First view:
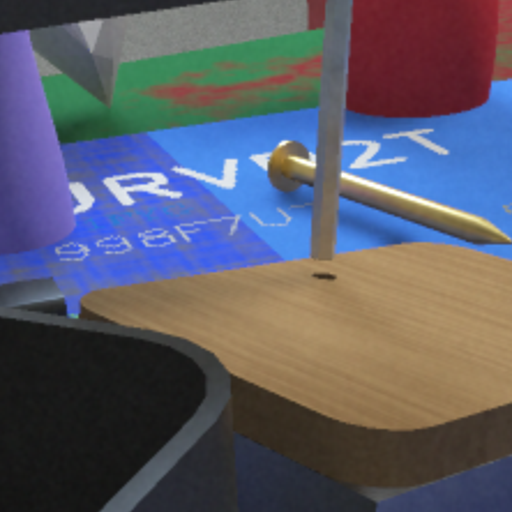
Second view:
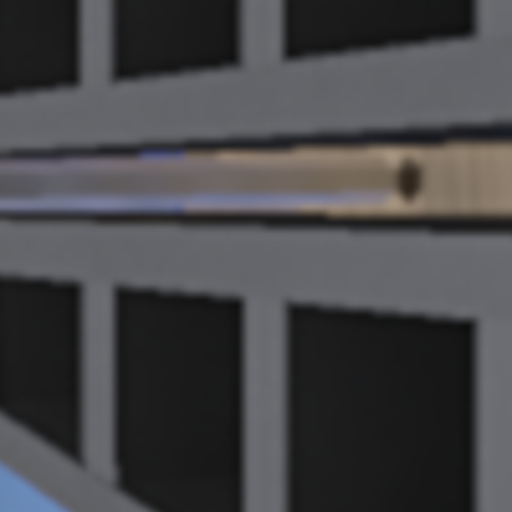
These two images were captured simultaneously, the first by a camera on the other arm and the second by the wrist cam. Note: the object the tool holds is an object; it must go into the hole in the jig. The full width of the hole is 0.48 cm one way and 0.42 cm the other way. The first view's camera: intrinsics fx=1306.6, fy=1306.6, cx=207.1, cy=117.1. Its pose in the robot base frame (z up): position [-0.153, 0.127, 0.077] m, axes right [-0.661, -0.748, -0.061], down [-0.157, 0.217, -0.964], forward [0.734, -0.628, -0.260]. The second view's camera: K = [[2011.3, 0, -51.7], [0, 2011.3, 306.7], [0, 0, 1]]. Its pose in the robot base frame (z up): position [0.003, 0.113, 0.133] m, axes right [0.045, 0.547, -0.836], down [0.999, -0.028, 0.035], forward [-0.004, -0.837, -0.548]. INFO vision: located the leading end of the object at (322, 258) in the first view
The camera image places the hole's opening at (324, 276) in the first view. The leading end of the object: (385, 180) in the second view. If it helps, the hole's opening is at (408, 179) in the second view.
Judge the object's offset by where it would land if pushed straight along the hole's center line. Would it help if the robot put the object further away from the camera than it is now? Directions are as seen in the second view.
Yes
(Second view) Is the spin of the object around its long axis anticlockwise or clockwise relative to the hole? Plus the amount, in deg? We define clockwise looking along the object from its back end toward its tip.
Hard to tell from this view: somewhere between 20° clockwise and 9° anticlockwise. A closer look or another angle would help.
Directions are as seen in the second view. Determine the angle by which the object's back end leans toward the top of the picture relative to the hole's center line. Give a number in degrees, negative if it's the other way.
0
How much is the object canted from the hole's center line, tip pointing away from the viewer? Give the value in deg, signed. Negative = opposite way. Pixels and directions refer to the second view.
2
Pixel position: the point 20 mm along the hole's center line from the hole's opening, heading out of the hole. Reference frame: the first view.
(335, 160)
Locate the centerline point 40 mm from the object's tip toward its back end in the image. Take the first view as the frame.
(337, 22)
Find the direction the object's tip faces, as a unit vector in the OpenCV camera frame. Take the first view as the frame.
[-0.05, 0.98, 0.17]
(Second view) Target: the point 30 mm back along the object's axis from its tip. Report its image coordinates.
(104, 184)
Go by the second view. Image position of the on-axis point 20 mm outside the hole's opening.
(224, 183)
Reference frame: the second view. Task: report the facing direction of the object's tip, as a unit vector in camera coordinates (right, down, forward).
[0.91, -0.04, 0.42]
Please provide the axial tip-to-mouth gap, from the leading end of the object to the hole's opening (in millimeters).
3.3 mm
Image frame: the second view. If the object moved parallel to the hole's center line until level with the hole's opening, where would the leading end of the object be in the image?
(414, 179)
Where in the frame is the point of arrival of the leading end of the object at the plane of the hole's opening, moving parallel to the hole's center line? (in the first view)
(320, 276)
